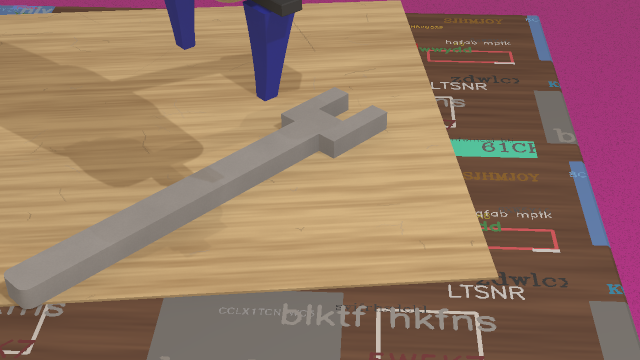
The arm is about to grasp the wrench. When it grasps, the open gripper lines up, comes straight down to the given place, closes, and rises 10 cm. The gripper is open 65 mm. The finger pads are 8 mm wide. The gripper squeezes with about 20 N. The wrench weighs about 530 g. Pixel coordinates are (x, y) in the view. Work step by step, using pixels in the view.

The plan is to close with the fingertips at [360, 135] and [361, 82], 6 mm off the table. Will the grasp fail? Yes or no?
Way in: a finger hits the wrench at [355, 127].
Answer: Yes
